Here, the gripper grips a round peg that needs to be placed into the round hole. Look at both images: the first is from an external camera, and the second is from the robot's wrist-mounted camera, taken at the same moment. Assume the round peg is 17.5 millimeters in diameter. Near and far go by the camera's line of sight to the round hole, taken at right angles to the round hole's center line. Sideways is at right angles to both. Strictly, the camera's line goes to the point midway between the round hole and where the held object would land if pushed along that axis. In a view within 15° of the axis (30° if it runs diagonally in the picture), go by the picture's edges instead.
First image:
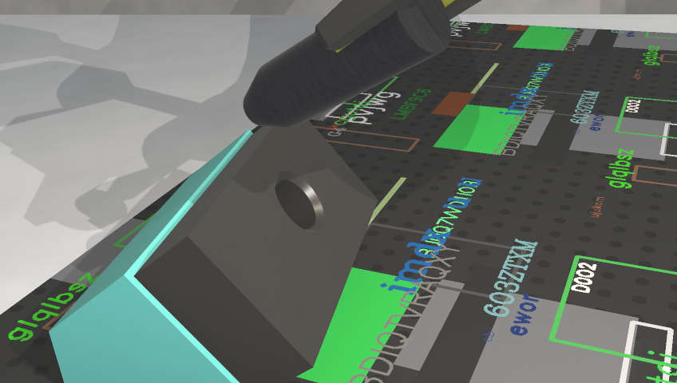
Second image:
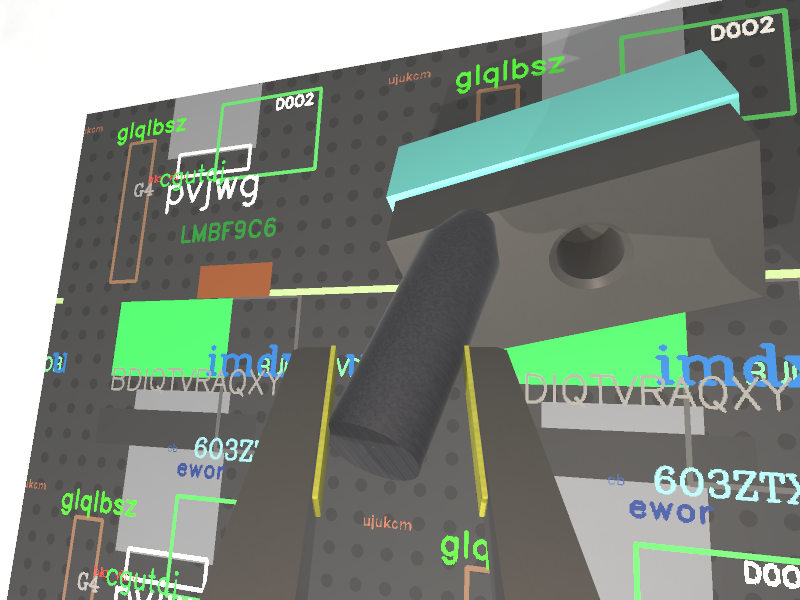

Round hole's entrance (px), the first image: [300, 201]
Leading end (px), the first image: [258, 108]
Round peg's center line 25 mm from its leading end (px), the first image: [320, 72]
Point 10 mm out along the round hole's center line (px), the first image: [323, 184]
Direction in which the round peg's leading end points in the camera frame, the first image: [-0.67, 0.26, 0.70]
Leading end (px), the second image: [474, 226]
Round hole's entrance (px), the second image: [590, 256]
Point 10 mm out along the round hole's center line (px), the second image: [596, 279]
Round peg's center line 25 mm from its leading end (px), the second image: [436, 308]
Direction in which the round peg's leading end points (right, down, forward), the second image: [0.37, -0.72, 0.58]
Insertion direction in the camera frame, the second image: [0.11, -0.63, 0.77]
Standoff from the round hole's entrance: 22.8 mm
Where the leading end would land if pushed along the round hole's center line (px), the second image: [475, 177]
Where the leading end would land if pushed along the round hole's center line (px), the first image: [201, 154]

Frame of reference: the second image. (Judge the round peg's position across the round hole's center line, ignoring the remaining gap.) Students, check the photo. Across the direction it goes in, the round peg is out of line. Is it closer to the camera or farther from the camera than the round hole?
Closer

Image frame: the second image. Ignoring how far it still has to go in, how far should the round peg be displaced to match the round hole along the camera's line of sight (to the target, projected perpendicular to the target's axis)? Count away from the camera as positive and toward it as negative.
+28.8 mm

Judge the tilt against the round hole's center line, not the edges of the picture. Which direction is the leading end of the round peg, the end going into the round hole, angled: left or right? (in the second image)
right

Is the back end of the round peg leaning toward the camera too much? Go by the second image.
No

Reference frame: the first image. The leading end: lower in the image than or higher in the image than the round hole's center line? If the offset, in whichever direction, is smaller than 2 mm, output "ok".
Higher

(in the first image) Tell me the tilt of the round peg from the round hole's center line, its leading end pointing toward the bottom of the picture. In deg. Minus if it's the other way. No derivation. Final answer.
-7.7

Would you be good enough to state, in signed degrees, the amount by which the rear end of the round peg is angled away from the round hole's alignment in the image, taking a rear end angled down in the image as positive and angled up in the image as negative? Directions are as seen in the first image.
+7.7°

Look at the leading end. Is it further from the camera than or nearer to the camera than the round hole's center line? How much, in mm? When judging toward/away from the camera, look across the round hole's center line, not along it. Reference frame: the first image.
27.1 mm nearer

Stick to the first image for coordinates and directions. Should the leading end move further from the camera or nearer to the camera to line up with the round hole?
Further

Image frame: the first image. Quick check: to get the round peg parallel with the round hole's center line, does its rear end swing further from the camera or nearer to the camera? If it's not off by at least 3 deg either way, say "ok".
Further
